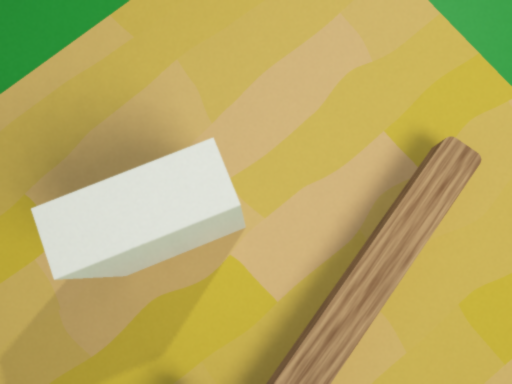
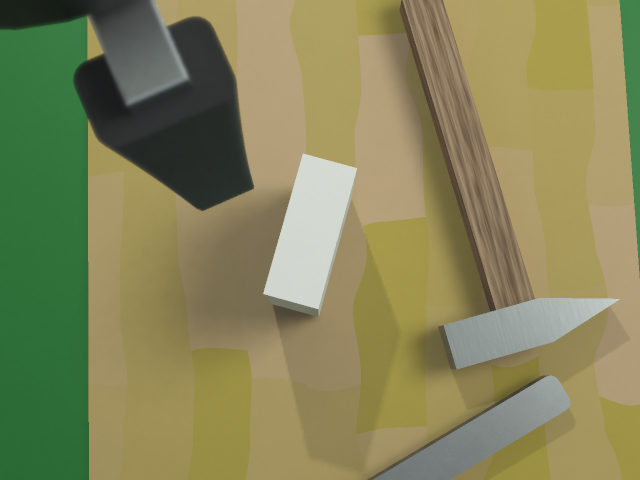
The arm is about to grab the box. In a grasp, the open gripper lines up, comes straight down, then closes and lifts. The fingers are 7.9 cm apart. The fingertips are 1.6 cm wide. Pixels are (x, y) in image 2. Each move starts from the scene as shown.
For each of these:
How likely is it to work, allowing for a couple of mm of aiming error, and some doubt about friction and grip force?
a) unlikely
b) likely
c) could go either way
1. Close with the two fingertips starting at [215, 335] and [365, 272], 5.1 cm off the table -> a
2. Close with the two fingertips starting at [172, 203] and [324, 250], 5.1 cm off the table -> a
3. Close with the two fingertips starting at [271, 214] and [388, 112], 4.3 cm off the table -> a
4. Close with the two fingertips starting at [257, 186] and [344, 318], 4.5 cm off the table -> b
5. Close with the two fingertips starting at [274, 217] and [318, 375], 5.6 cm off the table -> a
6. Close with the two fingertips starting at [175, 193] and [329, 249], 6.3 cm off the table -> a
